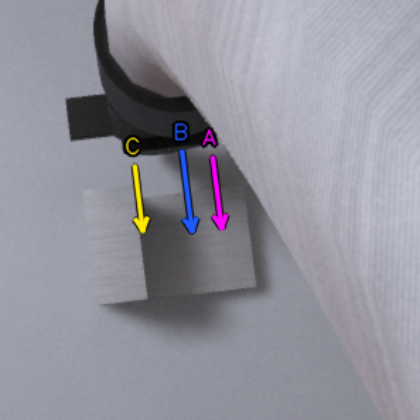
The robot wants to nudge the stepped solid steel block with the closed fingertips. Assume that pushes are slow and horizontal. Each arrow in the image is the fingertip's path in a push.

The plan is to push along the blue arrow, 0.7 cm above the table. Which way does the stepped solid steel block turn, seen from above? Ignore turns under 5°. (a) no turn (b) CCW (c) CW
c
